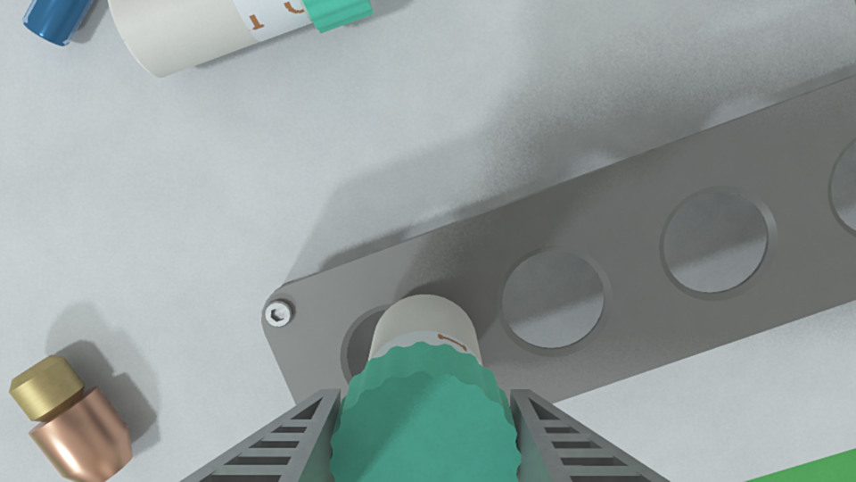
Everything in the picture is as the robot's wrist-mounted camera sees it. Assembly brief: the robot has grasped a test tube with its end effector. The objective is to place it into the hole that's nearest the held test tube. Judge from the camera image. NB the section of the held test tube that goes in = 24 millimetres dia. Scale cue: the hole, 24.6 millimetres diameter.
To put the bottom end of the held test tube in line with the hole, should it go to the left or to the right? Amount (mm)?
Left, 6 mm
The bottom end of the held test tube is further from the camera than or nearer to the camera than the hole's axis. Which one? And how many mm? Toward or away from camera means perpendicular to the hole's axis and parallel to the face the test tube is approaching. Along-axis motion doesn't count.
Nearer, 7 mm
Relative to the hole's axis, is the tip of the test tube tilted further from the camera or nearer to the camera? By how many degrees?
0 degrees
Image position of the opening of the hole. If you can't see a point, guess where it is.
(396, 358)
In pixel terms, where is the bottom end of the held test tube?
(425, 343)
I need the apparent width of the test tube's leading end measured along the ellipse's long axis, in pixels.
93 px
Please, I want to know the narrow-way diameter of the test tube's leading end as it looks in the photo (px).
88 px
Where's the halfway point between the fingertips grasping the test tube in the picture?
(425, 422)
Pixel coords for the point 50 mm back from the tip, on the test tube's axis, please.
(424, 451)
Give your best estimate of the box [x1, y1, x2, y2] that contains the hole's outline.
[346, 309, 447, 405]
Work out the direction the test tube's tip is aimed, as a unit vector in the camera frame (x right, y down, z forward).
[0.01, -0.20, 0.98]
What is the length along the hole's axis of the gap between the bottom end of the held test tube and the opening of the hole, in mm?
6 mm
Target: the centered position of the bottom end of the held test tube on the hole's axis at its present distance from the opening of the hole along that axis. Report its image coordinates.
(395, 367)
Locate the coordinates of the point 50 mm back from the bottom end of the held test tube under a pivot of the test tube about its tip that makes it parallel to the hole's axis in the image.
(424, 451)
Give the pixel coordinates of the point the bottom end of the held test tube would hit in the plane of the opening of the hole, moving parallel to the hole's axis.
(425, 334)
